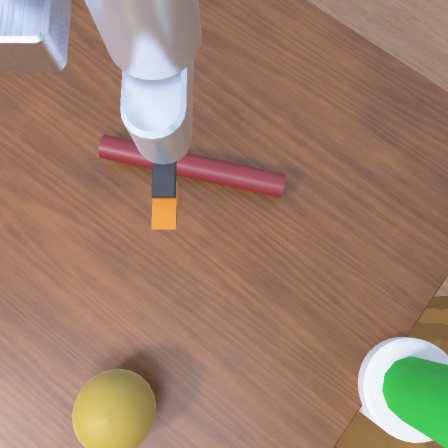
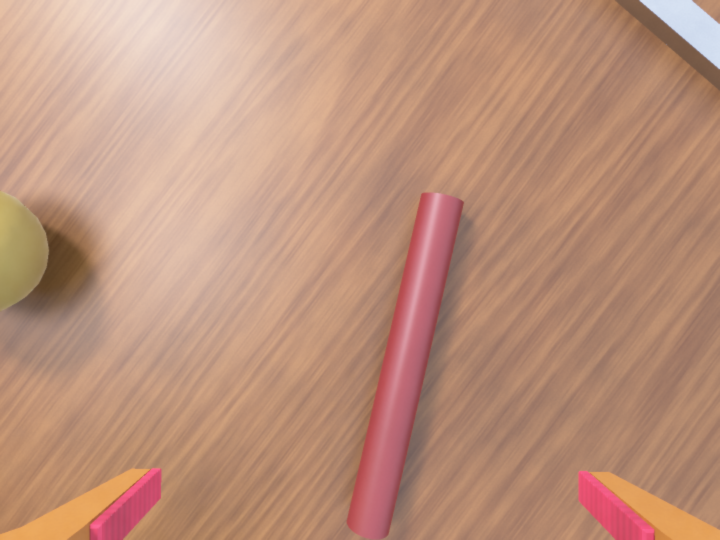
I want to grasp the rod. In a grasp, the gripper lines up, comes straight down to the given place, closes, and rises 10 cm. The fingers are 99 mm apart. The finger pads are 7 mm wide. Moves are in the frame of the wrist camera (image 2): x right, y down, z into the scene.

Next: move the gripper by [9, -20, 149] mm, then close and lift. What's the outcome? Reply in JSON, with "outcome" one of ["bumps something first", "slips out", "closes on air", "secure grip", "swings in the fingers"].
{"outcome": "secure grip"}

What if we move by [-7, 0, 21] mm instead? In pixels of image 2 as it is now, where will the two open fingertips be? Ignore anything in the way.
[170, 447] and [516, 449]

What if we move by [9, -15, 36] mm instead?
[239, 383] and [551, 384]
